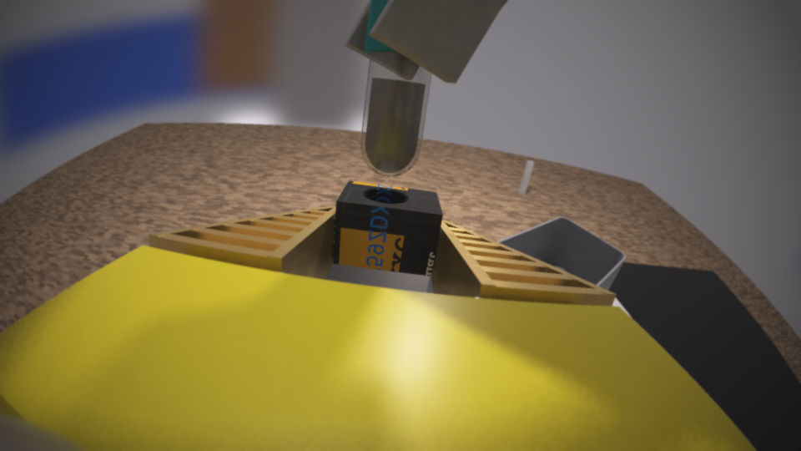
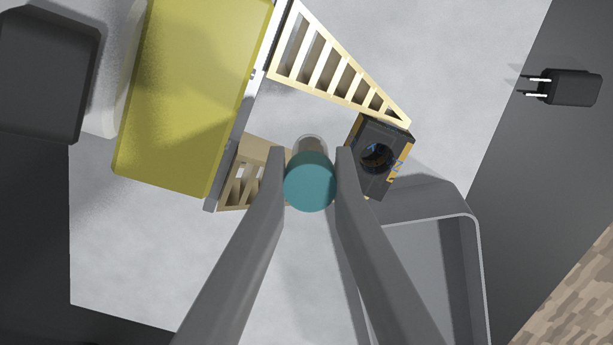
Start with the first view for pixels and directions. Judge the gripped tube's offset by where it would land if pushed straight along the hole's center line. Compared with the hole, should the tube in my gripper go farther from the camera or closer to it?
It should go farther from the camera.
